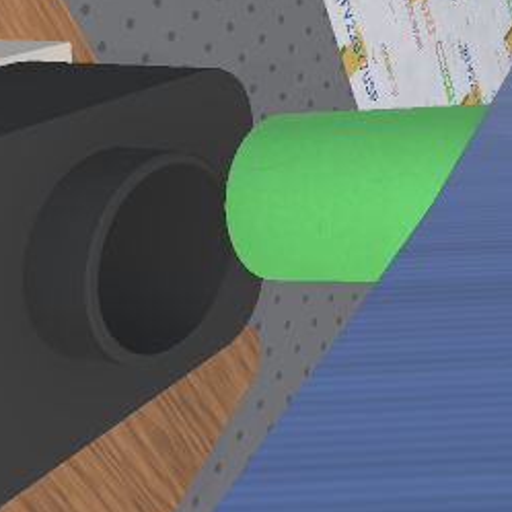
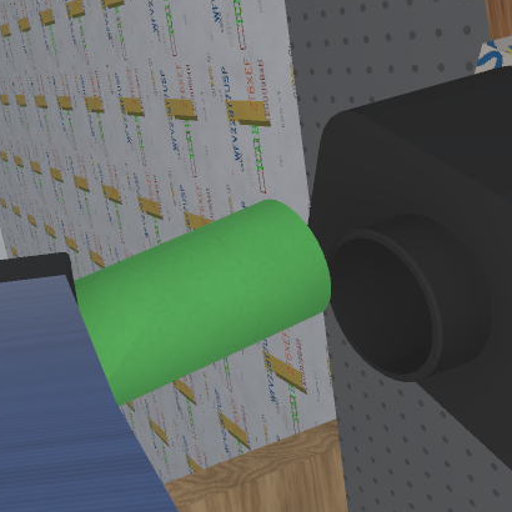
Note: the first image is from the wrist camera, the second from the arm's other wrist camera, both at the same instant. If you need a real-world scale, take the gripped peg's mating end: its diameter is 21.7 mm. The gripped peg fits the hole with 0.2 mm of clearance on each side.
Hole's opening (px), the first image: [169, 256]
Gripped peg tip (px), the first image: [282, 195]
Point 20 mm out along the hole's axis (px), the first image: [315, 272]
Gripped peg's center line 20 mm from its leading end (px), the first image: [412, 193]
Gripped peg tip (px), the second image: [288, 257]
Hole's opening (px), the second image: [377, 306]
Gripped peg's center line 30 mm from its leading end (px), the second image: [135, 325]
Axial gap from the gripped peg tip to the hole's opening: 3.2 mm
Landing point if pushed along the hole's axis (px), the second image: [304, 252]
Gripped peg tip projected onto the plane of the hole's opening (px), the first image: [262, 193]

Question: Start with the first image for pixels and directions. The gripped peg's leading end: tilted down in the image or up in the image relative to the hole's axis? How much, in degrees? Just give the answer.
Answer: Down, 4.4°

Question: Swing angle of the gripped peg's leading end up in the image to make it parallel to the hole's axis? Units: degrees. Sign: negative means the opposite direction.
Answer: 4.4

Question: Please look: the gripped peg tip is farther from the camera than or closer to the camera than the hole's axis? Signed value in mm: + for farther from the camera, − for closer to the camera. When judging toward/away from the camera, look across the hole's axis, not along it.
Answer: 15.7

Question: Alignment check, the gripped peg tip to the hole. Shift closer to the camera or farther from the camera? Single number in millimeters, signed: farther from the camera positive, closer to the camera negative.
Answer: -15.7

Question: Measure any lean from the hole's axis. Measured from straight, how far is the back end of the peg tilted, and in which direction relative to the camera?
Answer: 4.2°, toward the camera

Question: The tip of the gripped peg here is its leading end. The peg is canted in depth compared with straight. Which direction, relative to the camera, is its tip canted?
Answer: Away from the camera
